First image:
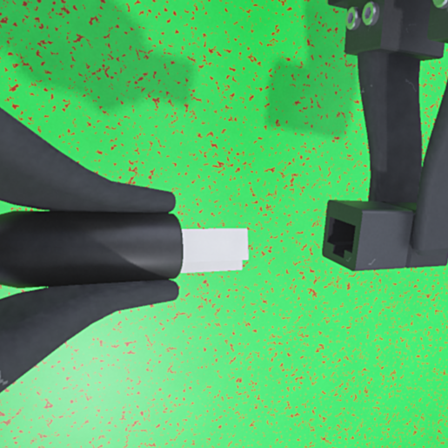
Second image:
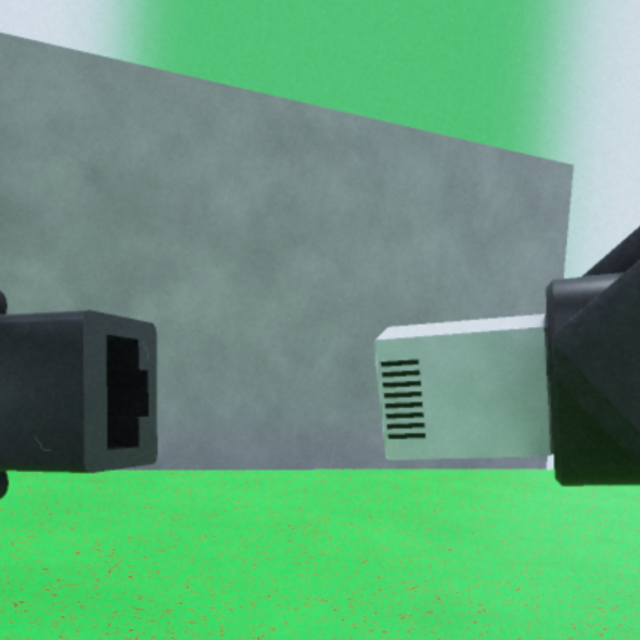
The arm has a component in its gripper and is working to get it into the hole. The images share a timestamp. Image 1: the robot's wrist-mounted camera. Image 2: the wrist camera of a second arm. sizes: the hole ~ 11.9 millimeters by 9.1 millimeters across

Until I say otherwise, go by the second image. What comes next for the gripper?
Tilt the component's back end 3° toward the bottom of the picture, pivoting on its leading end. Roll it 15° clockwise, as seen from its back end. Move the component 2.3 mm to the near side. Then guide it straight in.
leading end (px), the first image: [237, 244]
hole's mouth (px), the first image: [340, 234]
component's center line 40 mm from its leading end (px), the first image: [29, 249]
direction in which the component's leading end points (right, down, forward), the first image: [0.83, -0.04, 0.55]
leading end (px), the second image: [385, 392]
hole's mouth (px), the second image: [123, 392]
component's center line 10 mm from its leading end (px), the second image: [492, 386]
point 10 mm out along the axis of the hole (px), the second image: [210, 391]
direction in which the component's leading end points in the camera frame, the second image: [-0.93, 0.04, 0.36]
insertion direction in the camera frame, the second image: [-0.94, 0.00, 0.35]
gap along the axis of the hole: 27.5 mm
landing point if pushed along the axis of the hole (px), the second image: [134, 395]
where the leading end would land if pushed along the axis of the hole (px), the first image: [339, 242]

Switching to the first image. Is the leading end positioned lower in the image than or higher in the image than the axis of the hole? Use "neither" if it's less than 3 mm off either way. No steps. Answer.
neither
